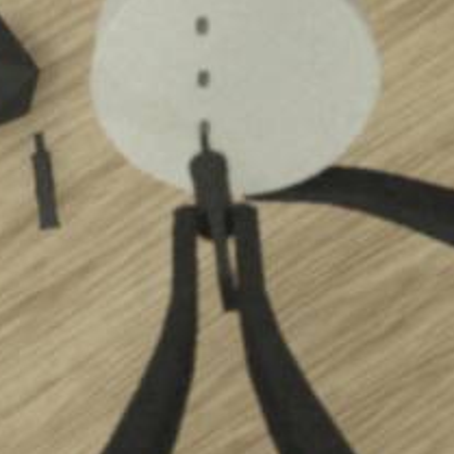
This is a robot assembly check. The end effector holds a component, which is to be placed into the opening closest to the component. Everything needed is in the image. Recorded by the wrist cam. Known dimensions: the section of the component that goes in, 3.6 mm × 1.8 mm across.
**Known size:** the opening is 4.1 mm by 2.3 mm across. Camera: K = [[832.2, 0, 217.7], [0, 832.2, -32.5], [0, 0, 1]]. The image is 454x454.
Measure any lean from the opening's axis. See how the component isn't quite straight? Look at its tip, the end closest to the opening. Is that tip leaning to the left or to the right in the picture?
Left

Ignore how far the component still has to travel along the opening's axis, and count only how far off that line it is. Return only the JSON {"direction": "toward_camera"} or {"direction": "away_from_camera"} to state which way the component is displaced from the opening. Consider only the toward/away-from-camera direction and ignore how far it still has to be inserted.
{"direction": "away_from_camera"}

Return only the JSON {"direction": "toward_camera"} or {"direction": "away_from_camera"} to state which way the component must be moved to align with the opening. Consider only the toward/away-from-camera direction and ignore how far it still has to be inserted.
{"direction": "toward_camera"}

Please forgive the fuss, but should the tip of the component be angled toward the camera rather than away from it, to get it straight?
Yes
